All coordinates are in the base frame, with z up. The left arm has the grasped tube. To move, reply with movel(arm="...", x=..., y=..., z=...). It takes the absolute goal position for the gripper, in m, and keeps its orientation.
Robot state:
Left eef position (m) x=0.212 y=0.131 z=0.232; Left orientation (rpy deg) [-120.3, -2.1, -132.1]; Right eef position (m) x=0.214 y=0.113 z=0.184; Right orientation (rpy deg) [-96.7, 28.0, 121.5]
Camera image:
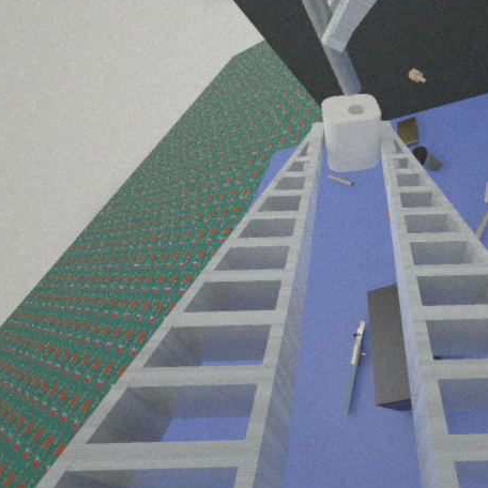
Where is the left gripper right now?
x=0.212 y=0.131 z=0.232

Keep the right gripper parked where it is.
movel(arm="right", x=0.214, y=0.113, z=0.184)
